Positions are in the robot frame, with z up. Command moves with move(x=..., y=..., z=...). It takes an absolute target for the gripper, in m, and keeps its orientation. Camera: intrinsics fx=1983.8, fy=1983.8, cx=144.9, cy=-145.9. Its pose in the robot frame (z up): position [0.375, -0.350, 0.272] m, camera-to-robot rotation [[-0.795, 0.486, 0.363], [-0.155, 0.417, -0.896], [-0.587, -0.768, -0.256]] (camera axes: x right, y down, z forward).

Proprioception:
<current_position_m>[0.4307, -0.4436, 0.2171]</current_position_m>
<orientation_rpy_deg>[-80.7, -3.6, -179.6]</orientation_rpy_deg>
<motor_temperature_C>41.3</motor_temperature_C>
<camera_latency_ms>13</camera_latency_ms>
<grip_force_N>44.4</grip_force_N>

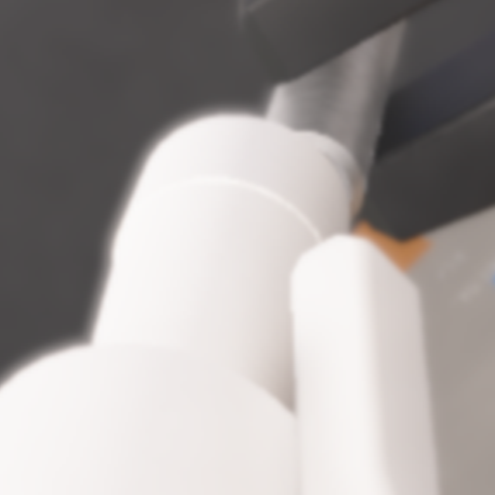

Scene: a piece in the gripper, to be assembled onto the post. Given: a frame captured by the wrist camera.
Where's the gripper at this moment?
[0.4307, -0.4436, 0.2171]
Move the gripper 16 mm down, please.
move(x=0.4307, y=-0.4436, z=0.2011)
